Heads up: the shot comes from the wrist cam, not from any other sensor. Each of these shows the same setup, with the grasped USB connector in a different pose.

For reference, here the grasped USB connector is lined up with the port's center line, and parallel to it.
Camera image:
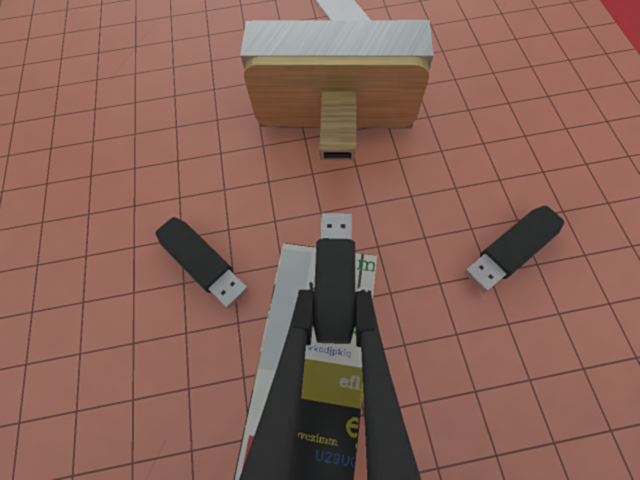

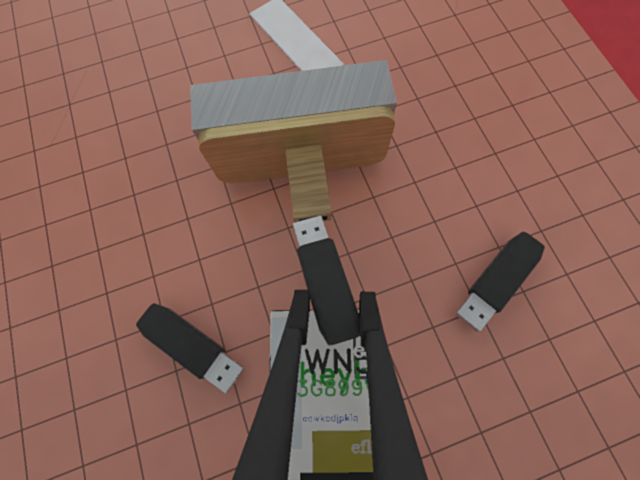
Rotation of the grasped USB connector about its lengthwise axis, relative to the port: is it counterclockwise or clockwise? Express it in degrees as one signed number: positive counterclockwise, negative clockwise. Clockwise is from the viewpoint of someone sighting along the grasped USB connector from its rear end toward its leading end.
0
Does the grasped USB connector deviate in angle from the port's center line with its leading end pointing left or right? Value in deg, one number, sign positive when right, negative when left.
-9
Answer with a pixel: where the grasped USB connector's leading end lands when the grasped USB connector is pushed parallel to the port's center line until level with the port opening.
(306, 218)
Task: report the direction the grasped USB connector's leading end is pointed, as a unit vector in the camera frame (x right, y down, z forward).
[-0.27, -0.85, 0.45]
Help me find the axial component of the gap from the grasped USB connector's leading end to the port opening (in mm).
1 mm

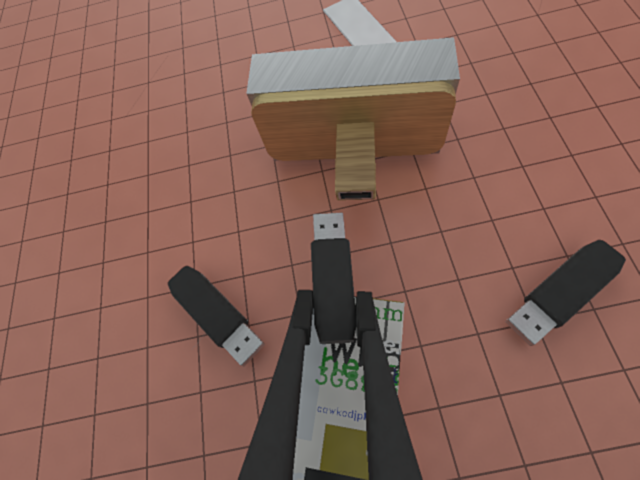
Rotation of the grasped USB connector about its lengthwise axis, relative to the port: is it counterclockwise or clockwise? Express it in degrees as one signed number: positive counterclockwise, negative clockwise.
-6
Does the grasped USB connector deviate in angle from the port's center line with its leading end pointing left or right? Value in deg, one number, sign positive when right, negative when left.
-5
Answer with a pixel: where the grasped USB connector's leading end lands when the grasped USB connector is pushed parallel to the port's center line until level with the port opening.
(328, 202)
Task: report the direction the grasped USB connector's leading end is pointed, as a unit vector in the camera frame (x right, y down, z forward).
[-0.05, -0.92, 0.39]
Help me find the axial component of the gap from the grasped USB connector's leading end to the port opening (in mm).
6 mm

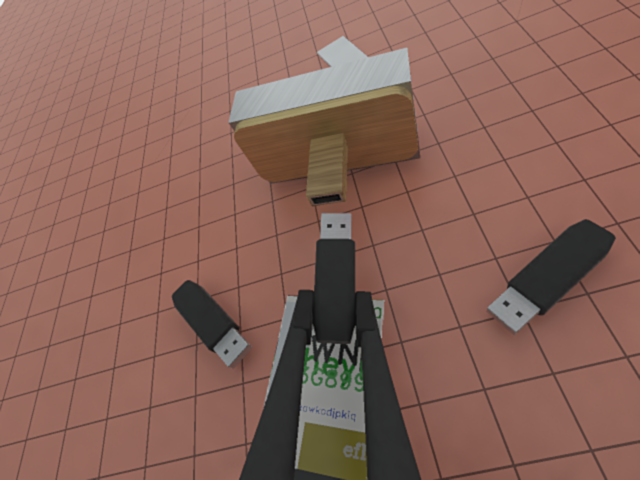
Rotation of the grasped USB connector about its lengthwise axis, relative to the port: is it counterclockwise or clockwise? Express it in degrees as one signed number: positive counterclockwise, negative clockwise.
-15
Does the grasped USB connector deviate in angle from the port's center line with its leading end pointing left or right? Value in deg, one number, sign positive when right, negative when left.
-1
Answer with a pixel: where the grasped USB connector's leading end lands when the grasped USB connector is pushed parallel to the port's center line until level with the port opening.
(337, 197)
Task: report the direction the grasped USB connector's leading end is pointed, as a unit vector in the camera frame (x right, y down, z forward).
[0.04, -0.92, 0.39]
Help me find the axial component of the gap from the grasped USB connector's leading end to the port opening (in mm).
9 mm

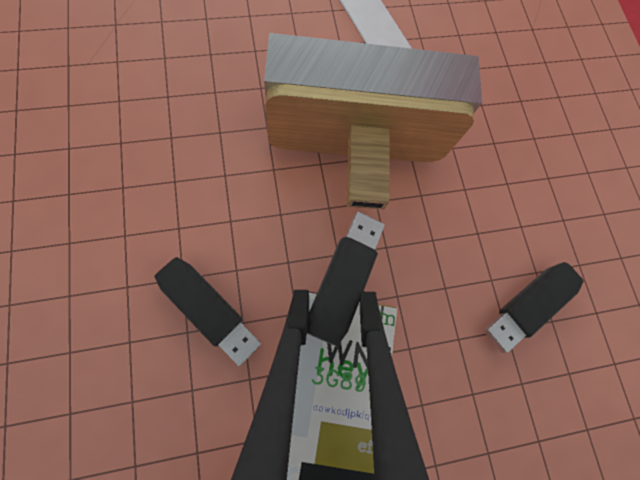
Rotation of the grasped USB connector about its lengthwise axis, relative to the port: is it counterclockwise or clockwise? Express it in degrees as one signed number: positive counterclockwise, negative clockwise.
-8
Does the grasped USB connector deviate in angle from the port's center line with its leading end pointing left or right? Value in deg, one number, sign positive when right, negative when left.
19
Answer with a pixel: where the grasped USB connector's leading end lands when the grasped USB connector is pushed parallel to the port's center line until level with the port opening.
(369, 206)
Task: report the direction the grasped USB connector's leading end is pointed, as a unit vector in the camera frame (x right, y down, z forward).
[0.39, -0.88, 0.29]
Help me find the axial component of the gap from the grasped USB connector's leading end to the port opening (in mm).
5 mm

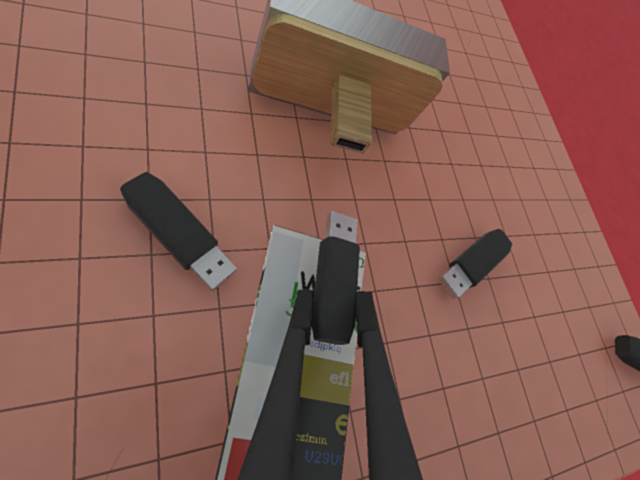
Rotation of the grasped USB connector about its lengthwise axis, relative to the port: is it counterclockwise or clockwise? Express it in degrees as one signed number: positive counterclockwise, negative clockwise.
-7
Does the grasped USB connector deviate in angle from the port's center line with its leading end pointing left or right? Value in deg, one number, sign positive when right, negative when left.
4
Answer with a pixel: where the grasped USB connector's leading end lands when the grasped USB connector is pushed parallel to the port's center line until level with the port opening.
(343, 154)
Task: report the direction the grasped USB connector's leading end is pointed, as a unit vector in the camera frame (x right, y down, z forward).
[0.10, -0.91, 0.41]
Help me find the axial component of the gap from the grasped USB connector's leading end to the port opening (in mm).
30 mm

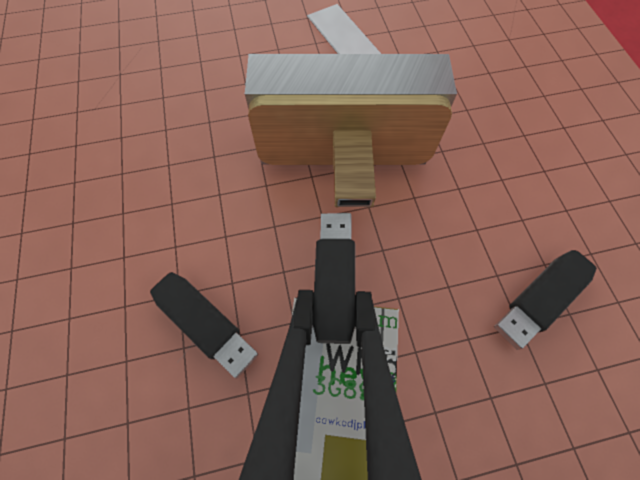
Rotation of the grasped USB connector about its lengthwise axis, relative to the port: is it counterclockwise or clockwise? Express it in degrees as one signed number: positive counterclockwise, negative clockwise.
6
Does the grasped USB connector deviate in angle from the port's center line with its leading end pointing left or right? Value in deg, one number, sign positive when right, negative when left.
2
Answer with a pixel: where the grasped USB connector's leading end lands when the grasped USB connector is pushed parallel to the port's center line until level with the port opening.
(336, 209)
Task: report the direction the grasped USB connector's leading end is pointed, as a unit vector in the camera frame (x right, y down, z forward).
[0.04, -0.92, 0.39]
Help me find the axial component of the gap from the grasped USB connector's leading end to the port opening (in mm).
3 mm
